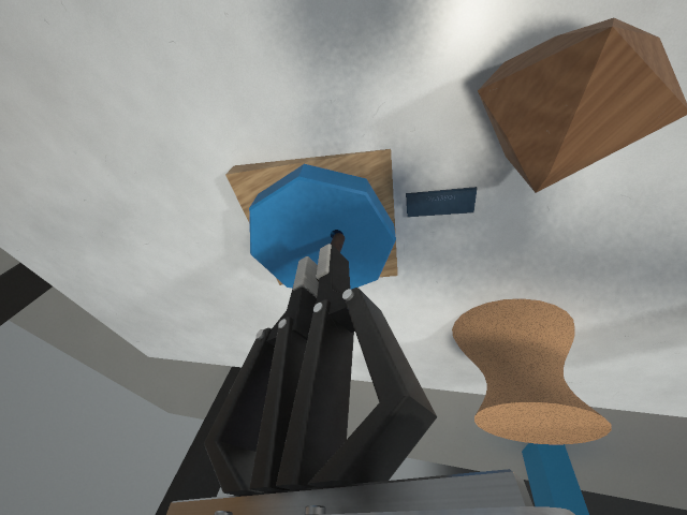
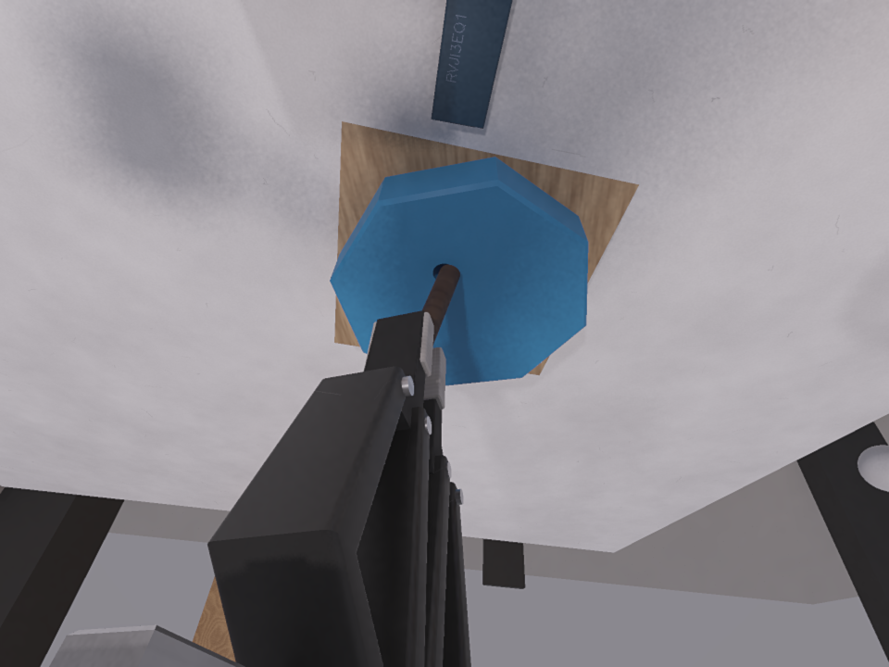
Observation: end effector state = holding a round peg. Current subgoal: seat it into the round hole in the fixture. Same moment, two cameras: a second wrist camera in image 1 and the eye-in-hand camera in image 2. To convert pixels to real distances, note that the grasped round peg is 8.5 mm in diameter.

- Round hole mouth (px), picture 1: [336, 235]
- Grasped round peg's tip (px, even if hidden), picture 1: [339, 238]
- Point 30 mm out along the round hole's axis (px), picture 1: [333, 263]
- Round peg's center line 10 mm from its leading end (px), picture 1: [336, 244]
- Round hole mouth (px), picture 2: [444, 273]
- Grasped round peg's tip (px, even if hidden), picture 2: [450, 272]
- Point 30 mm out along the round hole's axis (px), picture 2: [441, 322]
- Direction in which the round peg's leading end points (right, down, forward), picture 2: [0.26, -0.68, 0.69]
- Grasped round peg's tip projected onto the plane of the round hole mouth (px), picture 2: [450, 271]
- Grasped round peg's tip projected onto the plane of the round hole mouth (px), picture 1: [339, 237]
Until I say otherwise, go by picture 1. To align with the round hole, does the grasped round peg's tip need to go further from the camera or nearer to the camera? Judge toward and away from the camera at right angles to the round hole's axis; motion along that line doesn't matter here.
Nearer
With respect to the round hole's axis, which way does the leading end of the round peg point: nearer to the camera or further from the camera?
Further
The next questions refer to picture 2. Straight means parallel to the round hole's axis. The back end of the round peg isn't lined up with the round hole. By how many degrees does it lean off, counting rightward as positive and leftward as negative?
-13°
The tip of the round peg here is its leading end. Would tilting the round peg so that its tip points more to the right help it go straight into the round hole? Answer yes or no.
no
